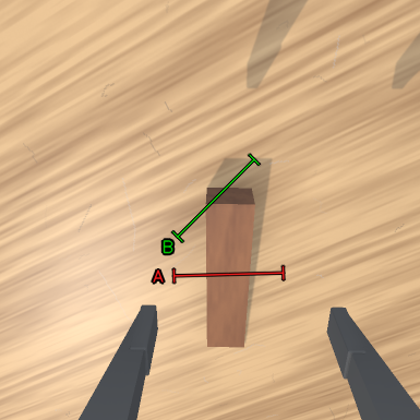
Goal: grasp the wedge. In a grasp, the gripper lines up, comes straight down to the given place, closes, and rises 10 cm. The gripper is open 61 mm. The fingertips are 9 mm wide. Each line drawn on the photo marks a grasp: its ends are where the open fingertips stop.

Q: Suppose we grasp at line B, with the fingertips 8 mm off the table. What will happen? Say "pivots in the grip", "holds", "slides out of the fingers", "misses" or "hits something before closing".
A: slides out of the fingers
